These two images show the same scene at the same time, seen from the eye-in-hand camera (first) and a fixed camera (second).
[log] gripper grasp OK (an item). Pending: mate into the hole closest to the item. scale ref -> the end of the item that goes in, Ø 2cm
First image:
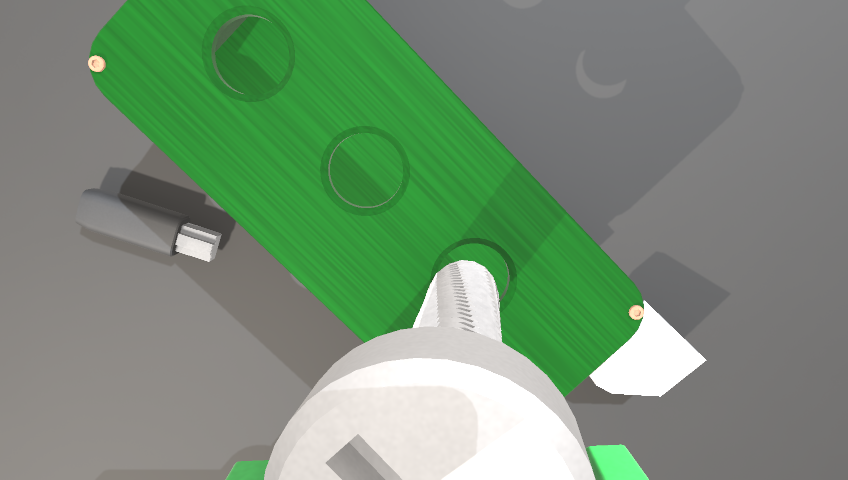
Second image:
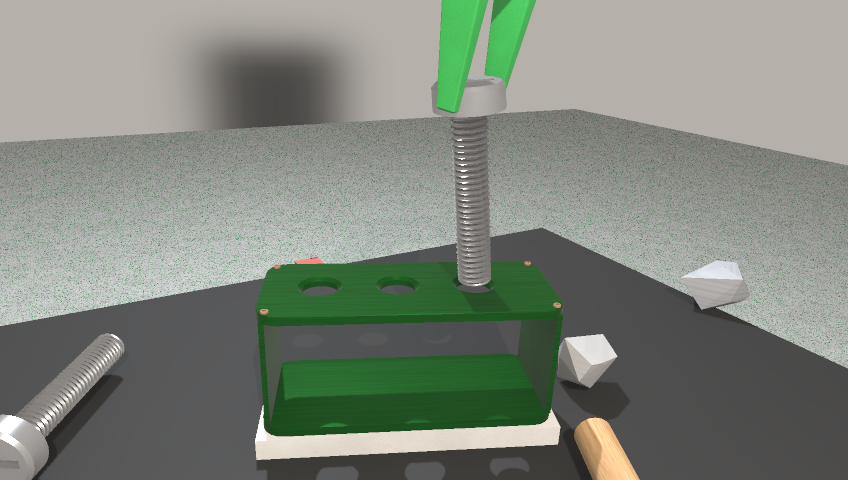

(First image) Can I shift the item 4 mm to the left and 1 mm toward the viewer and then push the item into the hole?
Not yet. That move goes the wrong way. Swing the item's back end 5.3° to the right and 4.1° away from the viewer, pivoting on its tip. Move the item 4 mm to the right and 1 mm toward the viewer. Then slide it straight in.
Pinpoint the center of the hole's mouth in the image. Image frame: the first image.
[473, 280]
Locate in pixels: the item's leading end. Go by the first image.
[464, 293]
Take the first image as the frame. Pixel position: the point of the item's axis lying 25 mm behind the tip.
[460, 316]
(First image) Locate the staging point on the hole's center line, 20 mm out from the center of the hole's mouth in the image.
[480, 299]
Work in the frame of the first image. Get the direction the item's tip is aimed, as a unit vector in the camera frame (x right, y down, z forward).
[0.10, -0.14, 0.98]
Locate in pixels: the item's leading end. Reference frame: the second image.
[474, 279]
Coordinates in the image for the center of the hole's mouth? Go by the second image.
[473, 283]
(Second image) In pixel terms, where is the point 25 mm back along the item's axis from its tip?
[473, 240]
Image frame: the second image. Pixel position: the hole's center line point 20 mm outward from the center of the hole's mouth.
[475, 252]
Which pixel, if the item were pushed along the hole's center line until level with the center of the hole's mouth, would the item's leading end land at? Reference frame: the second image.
[474, 286]
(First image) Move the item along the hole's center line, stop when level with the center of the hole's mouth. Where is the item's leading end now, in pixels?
[462, 289]
